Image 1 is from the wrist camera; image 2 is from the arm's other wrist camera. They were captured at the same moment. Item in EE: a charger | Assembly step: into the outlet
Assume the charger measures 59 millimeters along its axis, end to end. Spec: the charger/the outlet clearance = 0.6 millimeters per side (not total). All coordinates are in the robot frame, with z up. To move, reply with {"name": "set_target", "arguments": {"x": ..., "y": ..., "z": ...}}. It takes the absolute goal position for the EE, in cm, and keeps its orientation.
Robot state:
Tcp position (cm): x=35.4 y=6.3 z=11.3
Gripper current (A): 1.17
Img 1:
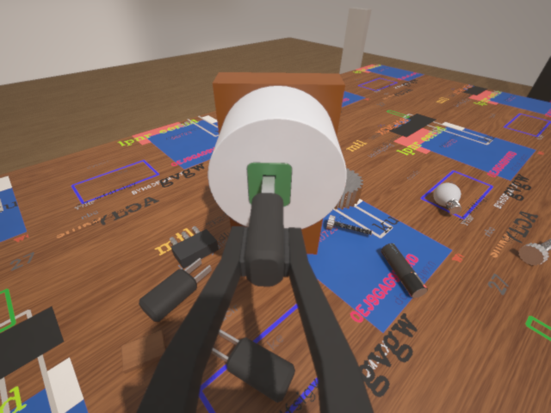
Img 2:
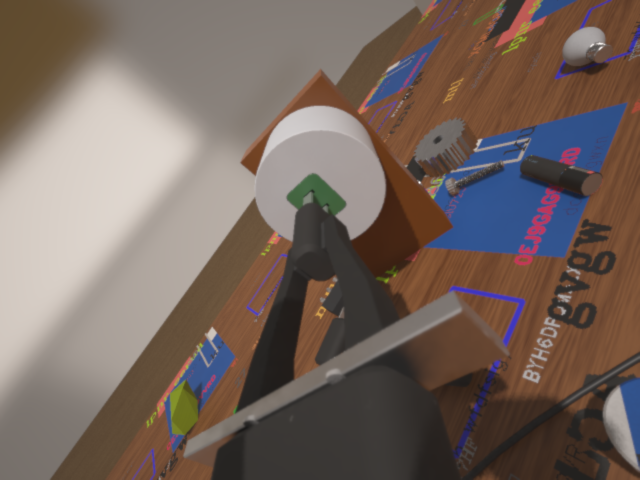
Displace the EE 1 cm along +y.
{"name": "set_target", "arguments": {"x": 35.4, "y": 7.3, "z": 11.3}}
